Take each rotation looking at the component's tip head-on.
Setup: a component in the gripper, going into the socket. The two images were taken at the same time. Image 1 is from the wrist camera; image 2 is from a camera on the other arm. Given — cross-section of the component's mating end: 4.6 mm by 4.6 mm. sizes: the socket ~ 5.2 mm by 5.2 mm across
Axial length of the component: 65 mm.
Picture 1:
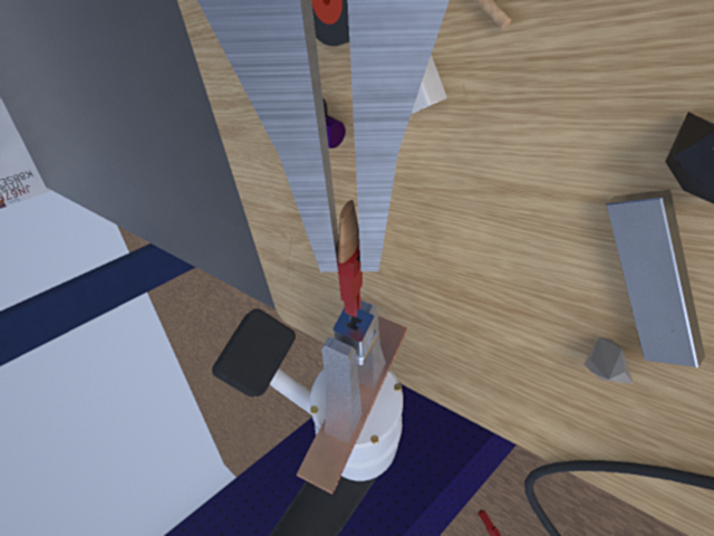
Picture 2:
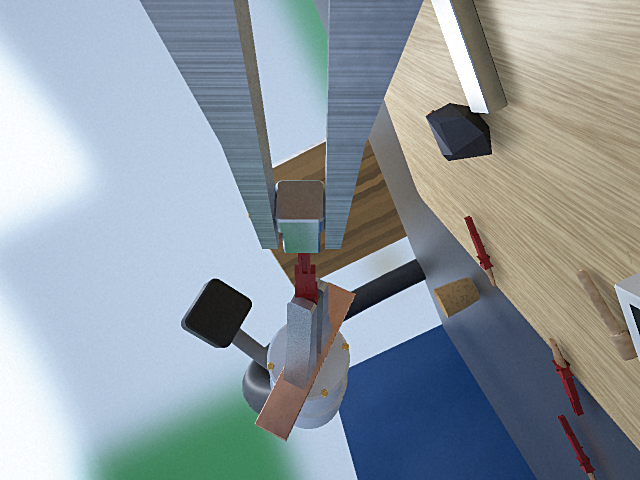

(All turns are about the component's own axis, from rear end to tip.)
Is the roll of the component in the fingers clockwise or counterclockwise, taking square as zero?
Counterclockwise

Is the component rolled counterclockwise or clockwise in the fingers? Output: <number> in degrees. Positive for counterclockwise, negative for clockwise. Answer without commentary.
+26
